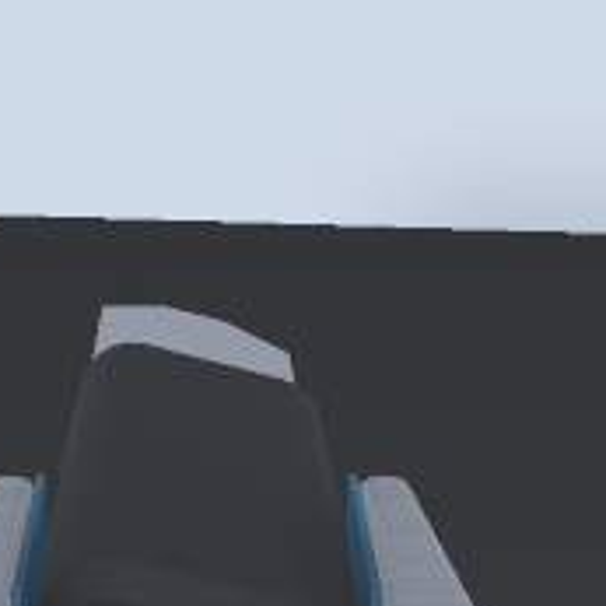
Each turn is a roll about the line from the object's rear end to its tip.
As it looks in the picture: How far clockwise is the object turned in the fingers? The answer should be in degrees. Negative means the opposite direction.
15.0

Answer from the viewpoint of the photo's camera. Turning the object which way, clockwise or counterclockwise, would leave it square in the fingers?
counterclockwise

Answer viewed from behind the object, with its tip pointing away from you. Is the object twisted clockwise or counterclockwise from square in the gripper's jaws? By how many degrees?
clockwise, 15.0°

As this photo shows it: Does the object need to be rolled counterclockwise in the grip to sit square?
yes
